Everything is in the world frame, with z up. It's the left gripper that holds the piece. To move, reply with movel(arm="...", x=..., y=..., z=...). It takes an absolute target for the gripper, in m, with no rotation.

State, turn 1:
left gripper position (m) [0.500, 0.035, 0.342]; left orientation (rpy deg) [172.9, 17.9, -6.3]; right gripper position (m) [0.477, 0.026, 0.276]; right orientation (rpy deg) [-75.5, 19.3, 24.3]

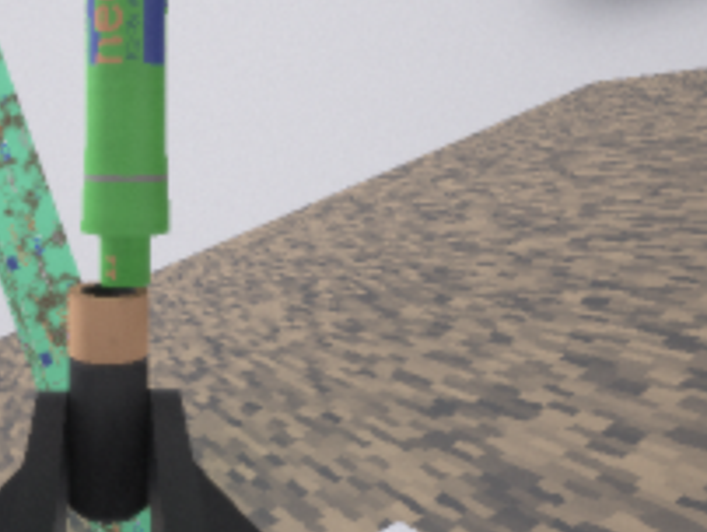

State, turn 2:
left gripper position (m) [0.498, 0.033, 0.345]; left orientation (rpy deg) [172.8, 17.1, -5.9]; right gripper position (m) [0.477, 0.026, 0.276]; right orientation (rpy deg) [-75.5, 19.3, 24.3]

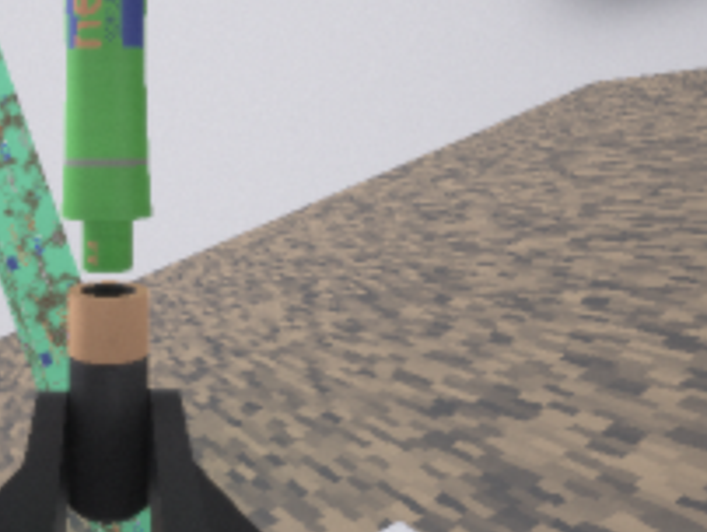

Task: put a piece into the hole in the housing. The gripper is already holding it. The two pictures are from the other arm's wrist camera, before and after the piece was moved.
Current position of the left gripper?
[0.498, 0.033, 0.345]
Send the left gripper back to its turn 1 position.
movel(arm="left", x=0.500, y=0.035, z=0.342)
